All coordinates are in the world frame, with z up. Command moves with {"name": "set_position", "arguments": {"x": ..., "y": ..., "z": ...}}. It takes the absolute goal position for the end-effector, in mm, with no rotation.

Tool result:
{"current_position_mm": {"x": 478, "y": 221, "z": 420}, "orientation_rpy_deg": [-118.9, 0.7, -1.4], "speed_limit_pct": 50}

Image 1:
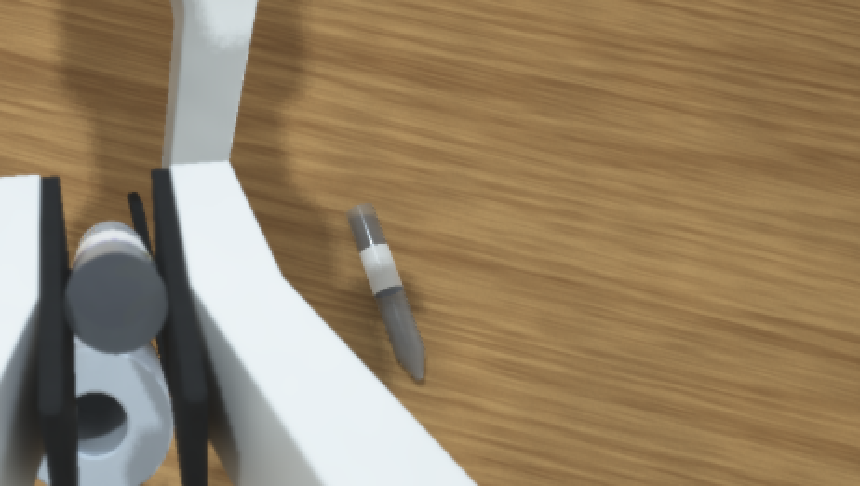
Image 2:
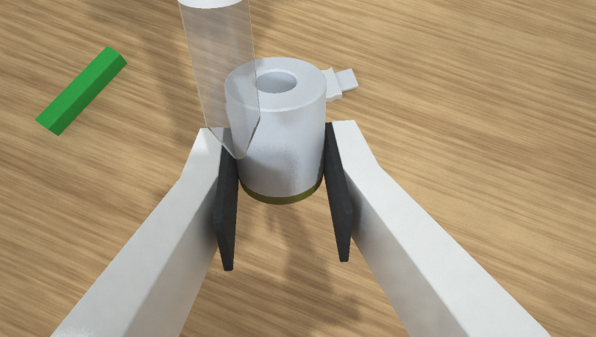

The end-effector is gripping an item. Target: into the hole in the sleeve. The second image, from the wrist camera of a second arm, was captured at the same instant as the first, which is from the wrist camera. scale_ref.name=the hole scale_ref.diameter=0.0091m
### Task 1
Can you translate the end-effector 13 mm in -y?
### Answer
{"name": "set_position", "arguments": {"x": 478, "y": 208, "z": 420}}
